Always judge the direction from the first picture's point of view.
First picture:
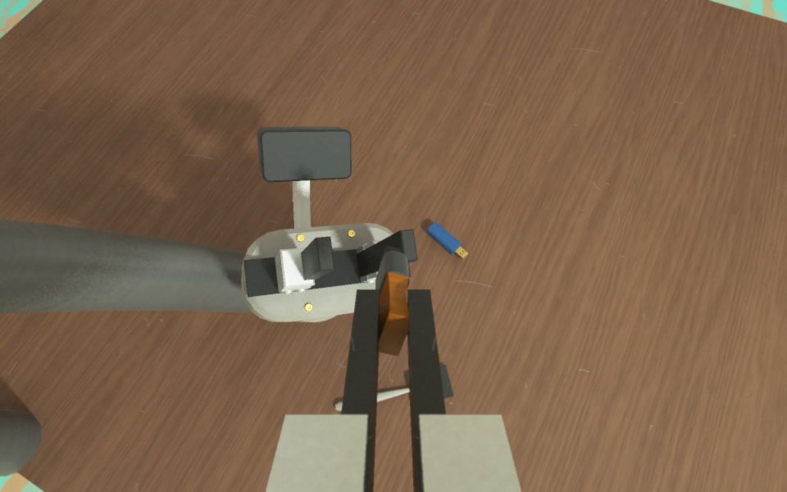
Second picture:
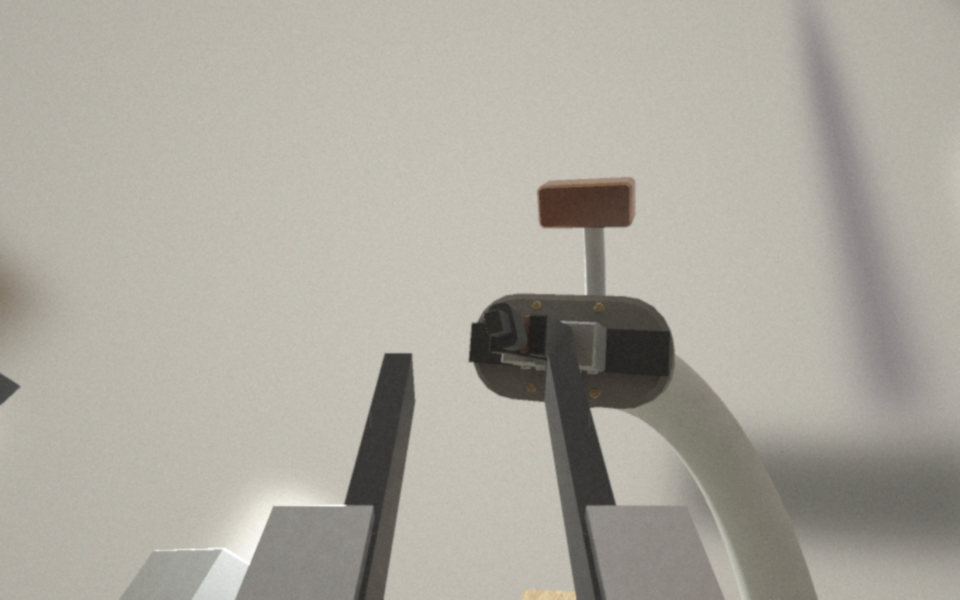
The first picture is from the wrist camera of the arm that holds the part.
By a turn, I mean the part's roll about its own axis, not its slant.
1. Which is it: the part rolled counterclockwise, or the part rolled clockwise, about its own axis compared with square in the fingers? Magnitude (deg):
17 deg clockwise
